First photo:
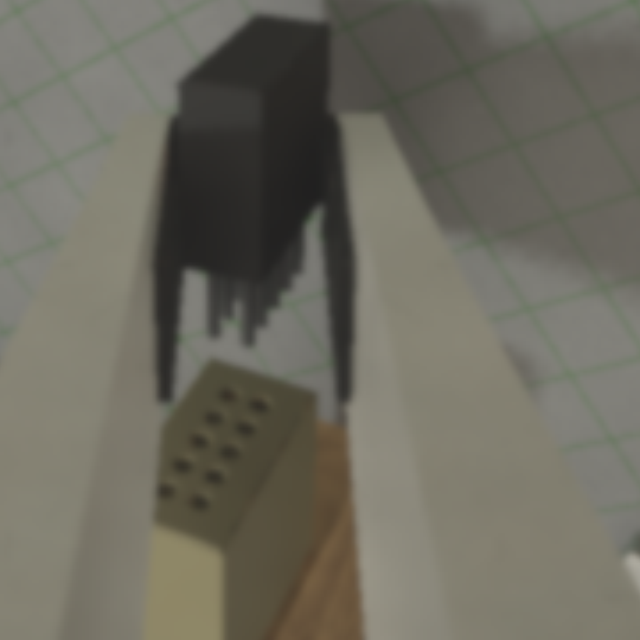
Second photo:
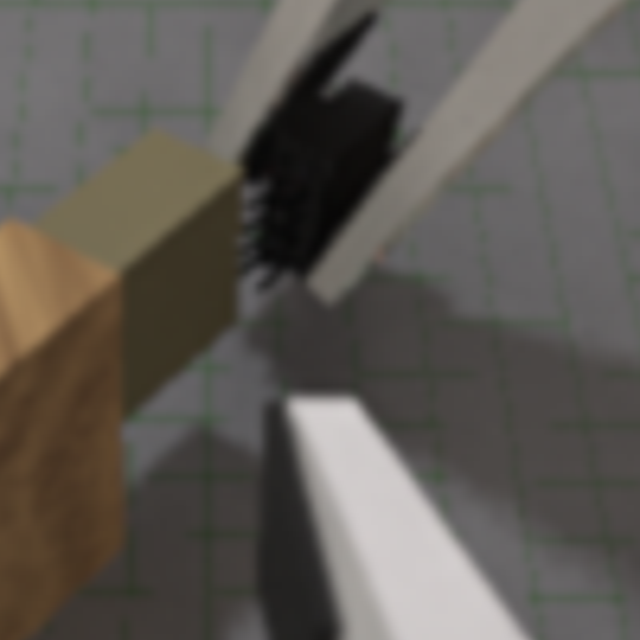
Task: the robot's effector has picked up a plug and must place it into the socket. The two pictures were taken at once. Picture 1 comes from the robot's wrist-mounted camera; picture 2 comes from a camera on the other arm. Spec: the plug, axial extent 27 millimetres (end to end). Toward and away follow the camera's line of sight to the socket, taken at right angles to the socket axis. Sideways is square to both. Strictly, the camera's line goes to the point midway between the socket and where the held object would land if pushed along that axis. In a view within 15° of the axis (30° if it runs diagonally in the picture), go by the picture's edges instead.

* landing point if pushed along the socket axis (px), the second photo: (200, 285)
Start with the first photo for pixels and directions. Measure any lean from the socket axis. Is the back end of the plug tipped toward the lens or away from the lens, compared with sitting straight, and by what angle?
Away from the lens, 8°
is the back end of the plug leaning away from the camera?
yes
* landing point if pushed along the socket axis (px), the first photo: (257, 386)
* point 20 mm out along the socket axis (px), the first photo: (213, 288)
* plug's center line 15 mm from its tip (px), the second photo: (318, 186)
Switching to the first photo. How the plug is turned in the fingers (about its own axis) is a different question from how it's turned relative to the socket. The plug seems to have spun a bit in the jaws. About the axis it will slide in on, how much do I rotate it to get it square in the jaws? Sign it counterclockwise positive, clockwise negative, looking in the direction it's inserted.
22°
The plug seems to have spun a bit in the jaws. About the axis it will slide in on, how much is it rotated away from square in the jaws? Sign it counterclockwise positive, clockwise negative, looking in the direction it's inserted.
-22°
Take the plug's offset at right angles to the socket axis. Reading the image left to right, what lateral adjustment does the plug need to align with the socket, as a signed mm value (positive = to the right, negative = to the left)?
-4 mm
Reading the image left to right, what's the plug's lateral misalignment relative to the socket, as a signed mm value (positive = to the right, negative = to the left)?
+4 mm
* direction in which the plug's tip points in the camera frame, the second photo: [-0.60, 0.47, -0.65]
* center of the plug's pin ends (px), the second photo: (256, 237)
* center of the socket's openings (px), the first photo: (215, 445)
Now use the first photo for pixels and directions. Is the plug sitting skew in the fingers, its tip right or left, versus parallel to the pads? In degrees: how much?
0 deg
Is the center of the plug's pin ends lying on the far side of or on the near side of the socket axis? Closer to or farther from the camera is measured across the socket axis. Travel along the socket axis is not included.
far side
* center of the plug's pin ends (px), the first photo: (257, 302)
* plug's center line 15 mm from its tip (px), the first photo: (257, 168)
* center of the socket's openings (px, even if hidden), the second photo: (199, 225)
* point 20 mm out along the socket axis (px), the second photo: (298, 142)
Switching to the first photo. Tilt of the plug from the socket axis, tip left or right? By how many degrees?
0 deg
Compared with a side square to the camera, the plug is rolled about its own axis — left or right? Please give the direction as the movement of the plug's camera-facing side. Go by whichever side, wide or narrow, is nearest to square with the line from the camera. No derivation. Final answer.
left
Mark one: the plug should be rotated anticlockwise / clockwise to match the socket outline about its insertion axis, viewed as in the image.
clockwise
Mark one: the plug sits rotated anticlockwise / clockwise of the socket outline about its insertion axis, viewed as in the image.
anticlockwise
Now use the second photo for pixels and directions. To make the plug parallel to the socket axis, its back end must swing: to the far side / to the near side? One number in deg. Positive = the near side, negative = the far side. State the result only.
8
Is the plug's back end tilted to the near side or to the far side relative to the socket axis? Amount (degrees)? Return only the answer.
8 deg to the far side
